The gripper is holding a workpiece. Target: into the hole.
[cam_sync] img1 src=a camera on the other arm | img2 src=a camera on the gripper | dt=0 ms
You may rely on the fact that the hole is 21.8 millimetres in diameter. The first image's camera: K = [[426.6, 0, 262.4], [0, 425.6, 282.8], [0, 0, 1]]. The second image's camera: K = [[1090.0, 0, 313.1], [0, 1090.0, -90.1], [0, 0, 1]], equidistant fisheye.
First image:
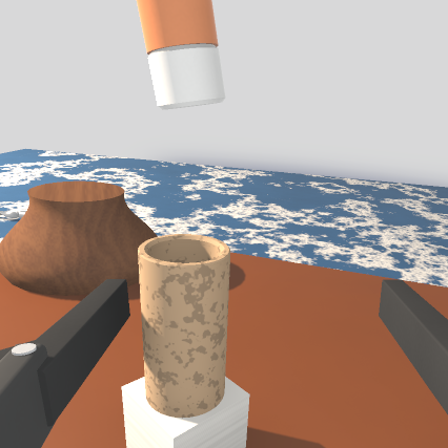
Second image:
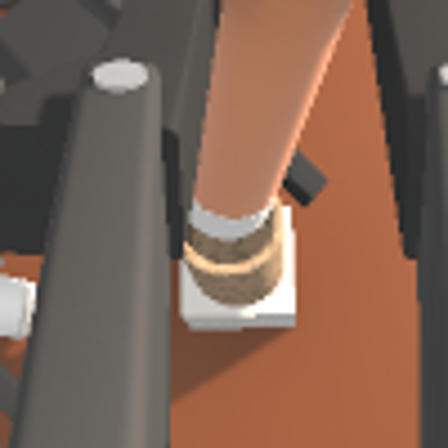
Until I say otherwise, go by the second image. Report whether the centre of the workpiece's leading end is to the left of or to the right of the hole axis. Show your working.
Bottom at (225, 198), hole at (226, 220)
Gap along the axis ≈ 39.6 mm
Pushed straight in, it lands at (235, 237)
Its miss has a component of 9.6 px to the right
Scale that way ≈ 4.19 px/mm
Offset = 9.6 / 4.19 = 2.3 mm
=> Right
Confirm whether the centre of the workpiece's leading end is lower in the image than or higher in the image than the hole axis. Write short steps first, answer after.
Bottom at (225, 198), hole at (226, 220)
Gap along the axis ≈ 39.6 mm
Pushed straight in, it lands at (235, 237)
Its miss has a component of 16.7 px toward the bottom of the picture
Scale that way ≈ 4.05 px/mm
Offset = 16.7 / 4.05 = 4.1 mm
=> Lower
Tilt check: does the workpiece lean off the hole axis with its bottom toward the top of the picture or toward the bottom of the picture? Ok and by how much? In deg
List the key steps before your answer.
Bottom at (225, 198)
50 mm back along its center line: (255, 92)
If it were straight, that would be at (207, 124)
The difference has a component of 34.5 px toward the top of the picture
At about 5.84 px/mm, that's 34.5 / 5.84 = 5.9 mm
Its rear end leans asin(5.9 / 50) = 7° that way, so its bottom points toward the bottom of the picture
=> 7° down
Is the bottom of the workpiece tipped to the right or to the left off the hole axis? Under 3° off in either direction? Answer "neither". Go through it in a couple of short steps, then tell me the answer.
Bottom at (225, 198)
50 mm back along its center line: (255, 92)
If it were straight, that would be at (207, 124)
The difference has a component of 46.9 px to the right
At about 6.17 px/mm, that's 46.9 / 6.17 = 7.6 mm
Its rear end leans asin(7.6 / 50) = 9° that way, so its bottom points to the left
=> Left
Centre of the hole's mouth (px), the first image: (185, 248)
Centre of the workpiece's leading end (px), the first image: (192, 106)
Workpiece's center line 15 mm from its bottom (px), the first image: (181, 43)
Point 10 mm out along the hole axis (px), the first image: (184, 215)
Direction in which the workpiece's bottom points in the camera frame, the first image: [0.12, 0.91, 0.39]
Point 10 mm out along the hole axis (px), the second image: (223, 210)
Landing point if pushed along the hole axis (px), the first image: (192, 243)
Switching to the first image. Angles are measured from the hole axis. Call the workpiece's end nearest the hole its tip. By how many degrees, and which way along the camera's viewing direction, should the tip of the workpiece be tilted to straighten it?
4° away from the camera
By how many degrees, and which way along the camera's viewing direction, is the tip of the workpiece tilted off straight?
4° toward the camera
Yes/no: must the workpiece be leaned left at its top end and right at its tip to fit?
no
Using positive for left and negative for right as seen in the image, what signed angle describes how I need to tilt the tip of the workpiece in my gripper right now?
11°
